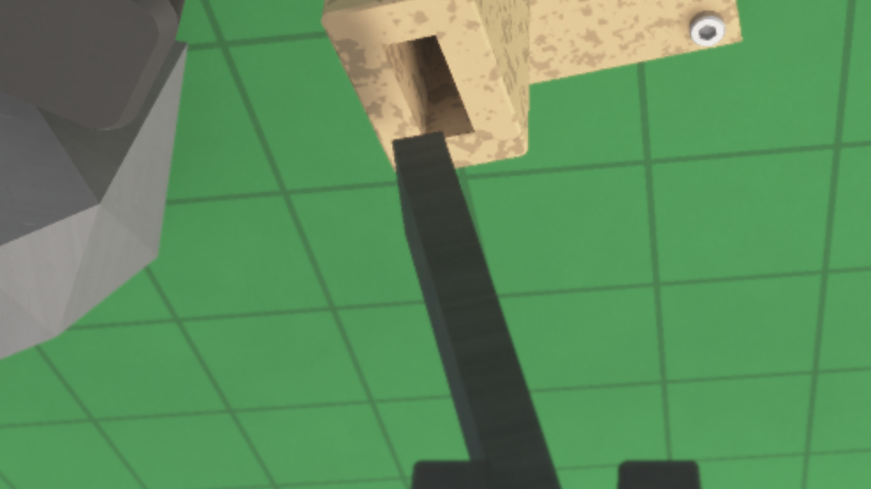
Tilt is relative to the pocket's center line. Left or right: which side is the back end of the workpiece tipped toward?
Right

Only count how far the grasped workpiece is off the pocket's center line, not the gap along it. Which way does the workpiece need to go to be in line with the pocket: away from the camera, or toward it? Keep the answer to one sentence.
It needs to go toward the camera.

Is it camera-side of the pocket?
No.

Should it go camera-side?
Yes.

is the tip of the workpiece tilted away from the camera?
yes

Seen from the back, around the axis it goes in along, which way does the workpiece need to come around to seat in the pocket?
Counterclockwise
